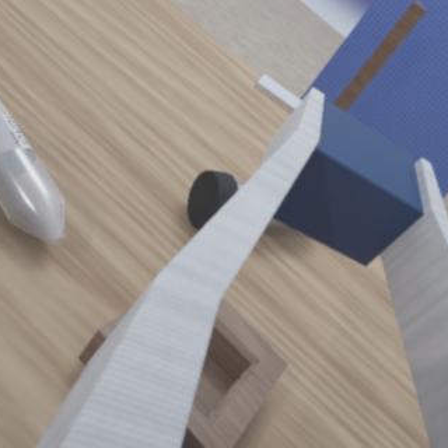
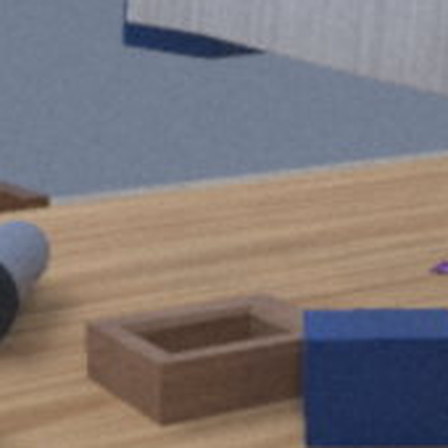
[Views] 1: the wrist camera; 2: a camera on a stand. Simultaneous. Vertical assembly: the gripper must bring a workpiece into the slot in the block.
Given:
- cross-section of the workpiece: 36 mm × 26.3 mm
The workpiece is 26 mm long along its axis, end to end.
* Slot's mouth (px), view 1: (197, 347)
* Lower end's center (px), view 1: (316, 208)
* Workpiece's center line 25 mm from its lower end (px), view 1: (367, 154)
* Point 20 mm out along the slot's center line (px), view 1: (226, 313)
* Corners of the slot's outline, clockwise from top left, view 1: (132, 332), (186, 290), (254, 361), (210, 416)
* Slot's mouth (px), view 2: (214, 327)
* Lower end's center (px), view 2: (207, 48)
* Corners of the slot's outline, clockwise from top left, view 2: (127, 326), (249, 306), (301, 328), (173, 351)
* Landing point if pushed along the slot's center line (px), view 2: (213, 327)
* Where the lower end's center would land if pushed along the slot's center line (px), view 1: (198, 347)

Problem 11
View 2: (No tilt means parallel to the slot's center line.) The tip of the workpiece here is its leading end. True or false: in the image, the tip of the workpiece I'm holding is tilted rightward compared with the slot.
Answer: False

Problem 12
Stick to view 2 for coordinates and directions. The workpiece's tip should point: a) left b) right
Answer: b

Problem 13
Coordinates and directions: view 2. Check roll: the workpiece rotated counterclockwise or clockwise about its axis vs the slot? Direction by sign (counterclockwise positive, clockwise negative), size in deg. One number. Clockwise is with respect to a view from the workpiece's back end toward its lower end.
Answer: 28

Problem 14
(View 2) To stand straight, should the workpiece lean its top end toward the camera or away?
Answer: away

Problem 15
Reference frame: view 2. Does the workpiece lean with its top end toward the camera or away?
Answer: toward

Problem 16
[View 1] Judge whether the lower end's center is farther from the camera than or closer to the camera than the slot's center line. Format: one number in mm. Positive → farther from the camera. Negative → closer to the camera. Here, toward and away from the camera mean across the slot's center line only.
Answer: 0.4

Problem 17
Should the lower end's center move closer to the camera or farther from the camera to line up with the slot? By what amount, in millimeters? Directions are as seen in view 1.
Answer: Closer, 0.4 mm
